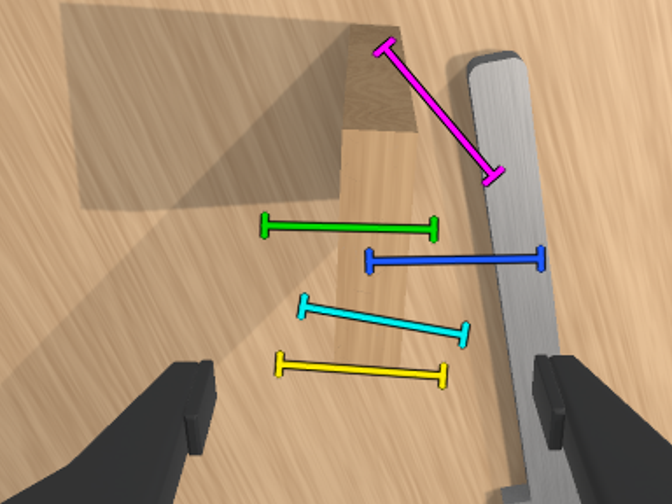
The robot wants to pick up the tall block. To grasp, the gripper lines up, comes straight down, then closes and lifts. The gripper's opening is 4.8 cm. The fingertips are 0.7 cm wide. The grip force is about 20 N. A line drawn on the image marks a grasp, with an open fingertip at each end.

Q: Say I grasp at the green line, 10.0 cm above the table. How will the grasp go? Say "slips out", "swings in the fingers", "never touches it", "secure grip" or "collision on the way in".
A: secure grip
